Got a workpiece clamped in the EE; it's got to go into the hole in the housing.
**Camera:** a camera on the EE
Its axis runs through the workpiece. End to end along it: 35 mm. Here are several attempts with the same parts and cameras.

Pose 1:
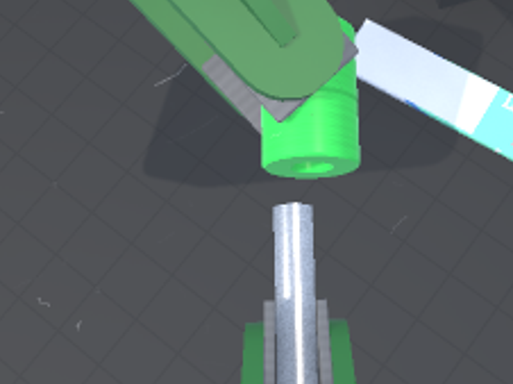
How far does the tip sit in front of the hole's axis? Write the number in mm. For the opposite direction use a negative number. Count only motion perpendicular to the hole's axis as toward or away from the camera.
2.3
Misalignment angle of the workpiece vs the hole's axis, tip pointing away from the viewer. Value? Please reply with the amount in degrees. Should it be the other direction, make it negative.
1

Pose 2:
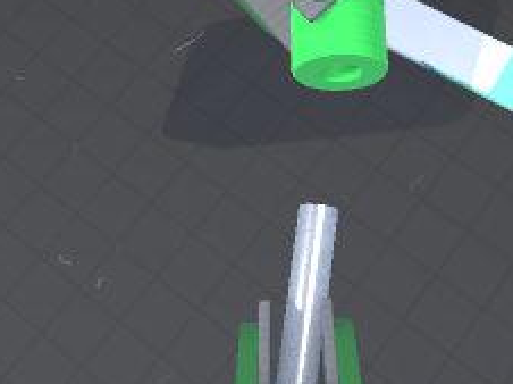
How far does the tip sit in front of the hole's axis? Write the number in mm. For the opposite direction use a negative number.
1.8
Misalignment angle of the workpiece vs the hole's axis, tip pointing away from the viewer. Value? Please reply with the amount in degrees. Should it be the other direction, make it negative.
-1

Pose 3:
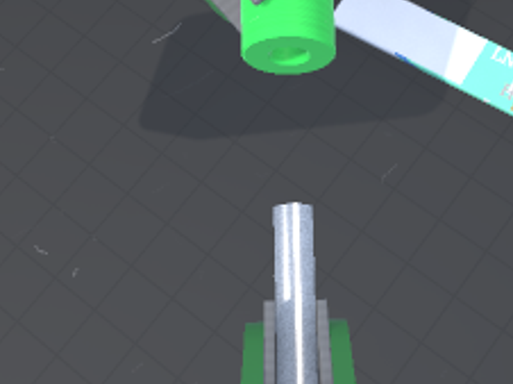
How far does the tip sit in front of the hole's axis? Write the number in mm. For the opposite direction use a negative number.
3.1
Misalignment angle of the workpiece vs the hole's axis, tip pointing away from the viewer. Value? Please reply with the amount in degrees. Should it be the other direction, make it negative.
0

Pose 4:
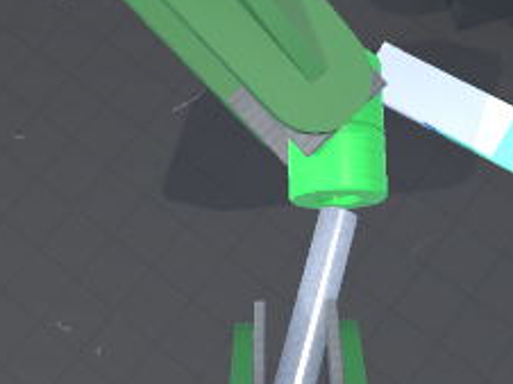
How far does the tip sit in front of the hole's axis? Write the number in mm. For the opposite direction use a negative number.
0.1
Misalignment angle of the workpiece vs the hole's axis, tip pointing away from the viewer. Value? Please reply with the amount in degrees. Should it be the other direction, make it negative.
7

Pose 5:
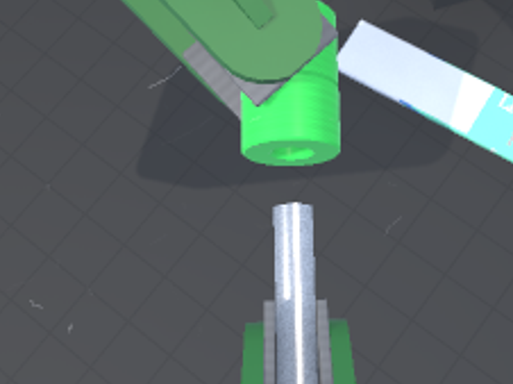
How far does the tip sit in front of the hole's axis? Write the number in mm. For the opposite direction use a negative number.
0.0
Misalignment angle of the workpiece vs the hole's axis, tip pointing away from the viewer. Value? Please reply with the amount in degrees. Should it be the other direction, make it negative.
0

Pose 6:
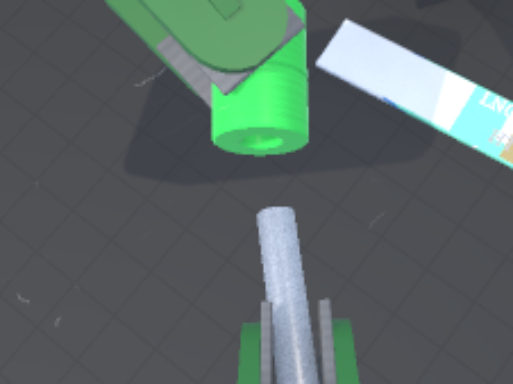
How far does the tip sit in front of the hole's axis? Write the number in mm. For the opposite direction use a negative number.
-1.0
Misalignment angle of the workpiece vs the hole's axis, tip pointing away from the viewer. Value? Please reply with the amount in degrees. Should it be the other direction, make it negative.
11

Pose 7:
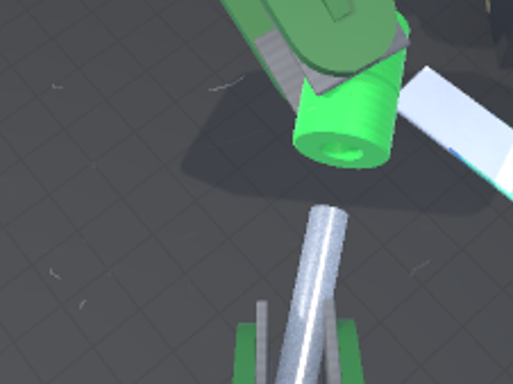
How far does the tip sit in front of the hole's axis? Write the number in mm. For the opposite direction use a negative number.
-2.9
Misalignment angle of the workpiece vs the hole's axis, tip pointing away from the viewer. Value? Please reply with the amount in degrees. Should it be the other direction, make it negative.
2
